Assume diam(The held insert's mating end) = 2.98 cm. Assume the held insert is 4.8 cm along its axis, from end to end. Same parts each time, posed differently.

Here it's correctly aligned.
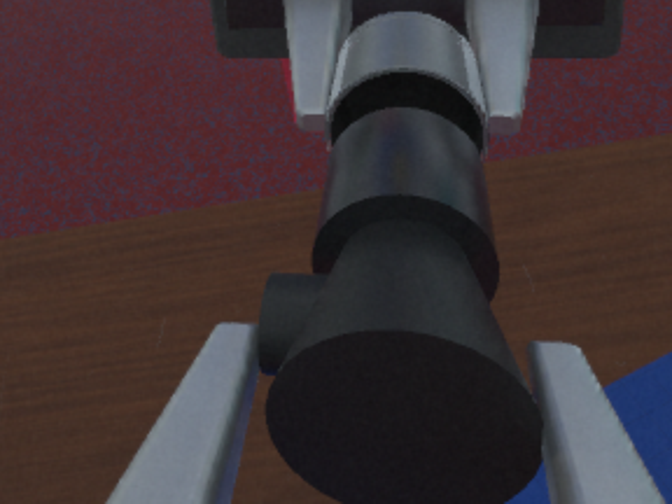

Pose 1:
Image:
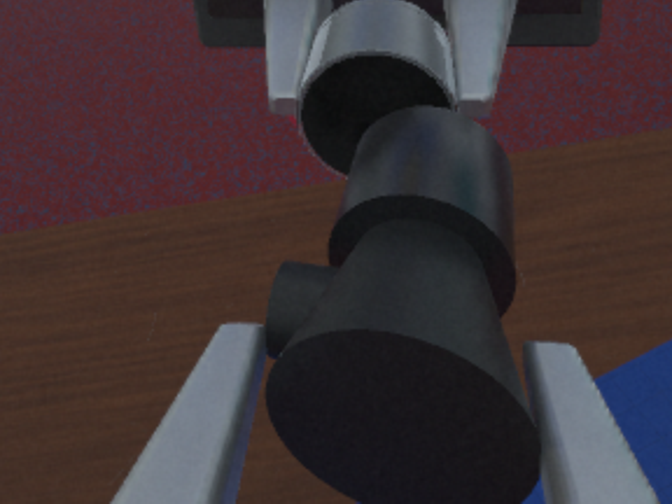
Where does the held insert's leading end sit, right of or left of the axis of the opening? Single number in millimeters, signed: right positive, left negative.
11

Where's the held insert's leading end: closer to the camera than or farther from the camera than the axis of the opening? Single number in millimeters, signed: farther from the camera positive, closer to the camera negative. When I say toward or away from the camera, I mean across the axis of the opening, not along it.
2

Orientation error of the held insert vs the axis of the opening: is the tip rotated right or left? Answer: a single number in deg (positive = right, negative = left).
6.9

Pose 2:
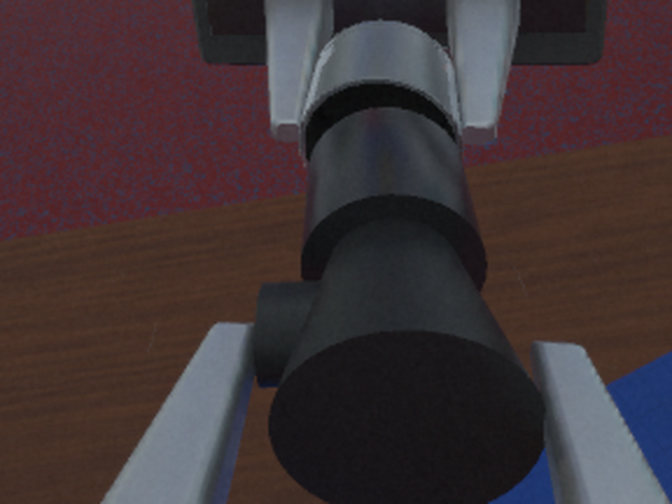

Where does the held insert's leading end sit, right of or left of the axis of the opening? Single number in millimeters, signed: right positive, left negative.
1

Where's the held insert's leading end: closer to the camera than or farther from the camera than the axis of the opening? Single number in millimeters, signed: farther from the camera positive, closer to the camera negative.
-2

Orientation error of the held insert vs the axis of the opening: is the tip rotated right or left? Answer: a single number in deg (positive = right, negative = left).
-5.5

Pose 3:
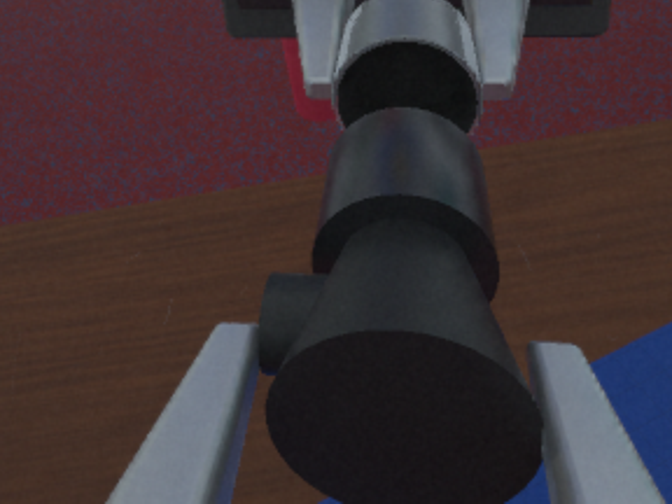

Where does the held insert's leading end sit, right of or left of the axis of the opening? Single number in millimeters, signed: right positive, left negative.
0

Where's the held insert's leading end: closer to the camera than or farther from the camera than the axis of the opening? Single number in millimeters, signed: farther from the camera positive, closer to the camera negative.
0

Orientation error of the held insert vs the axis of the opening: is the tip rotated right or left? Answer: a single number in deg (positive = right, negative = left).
0.0

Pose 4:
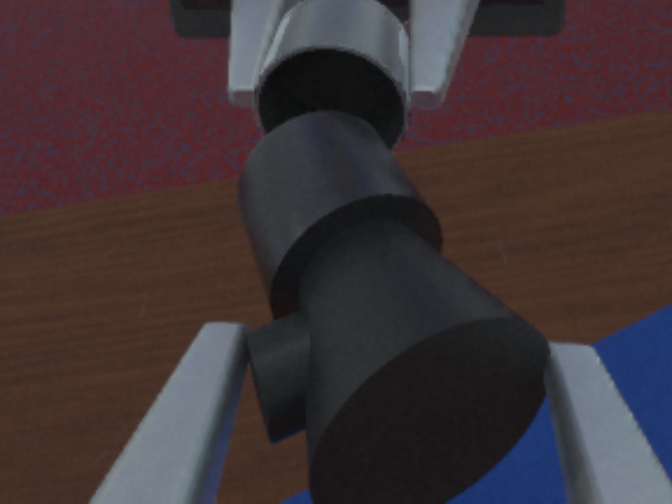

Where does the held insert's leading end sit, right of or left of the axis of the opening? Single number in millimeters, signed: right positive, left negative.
-1

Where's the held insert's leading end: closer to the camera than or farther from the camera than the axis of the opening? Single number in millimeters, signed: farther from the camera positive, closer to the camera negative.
2

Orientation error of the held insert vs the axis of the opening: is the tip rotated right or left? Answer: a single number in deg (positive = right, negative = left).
-27.3

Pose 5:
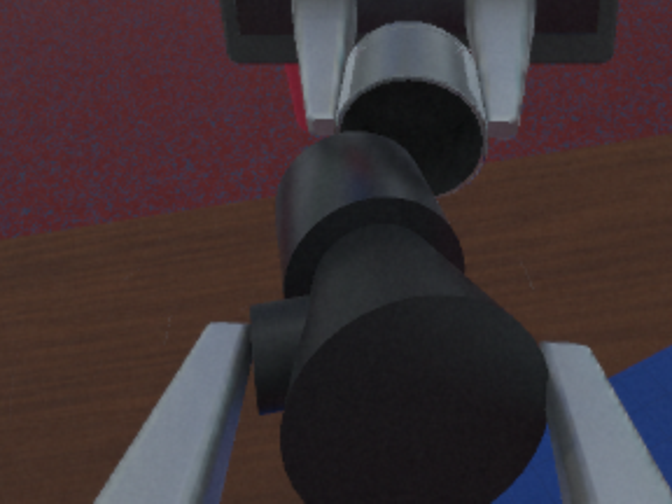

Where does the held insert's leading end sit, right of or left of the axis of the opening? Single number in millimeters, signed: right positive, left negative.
-12

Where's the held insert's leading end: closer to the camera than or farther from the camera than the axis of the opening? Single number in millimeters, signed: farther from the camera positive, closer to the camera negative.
0

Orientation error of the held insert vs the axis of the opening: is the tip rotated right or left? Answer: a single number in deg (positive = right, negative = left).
-15.1

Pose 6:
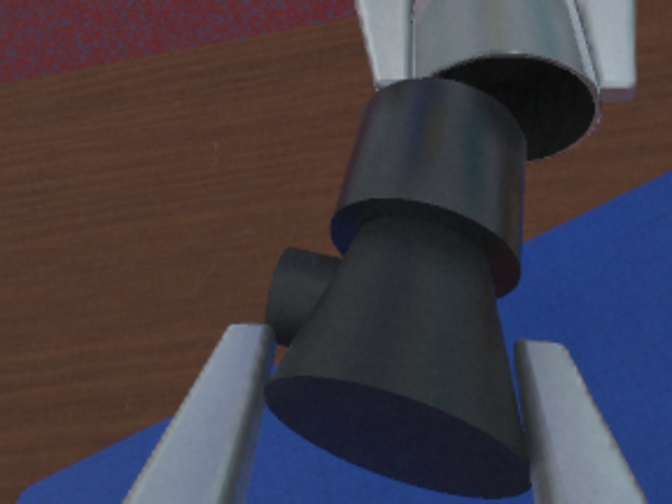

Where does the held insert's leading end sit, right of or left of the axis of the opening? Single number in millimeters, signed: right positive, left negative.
-11

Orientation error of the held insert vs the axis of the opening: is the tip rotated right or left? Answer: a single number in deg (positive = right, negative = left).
9.2
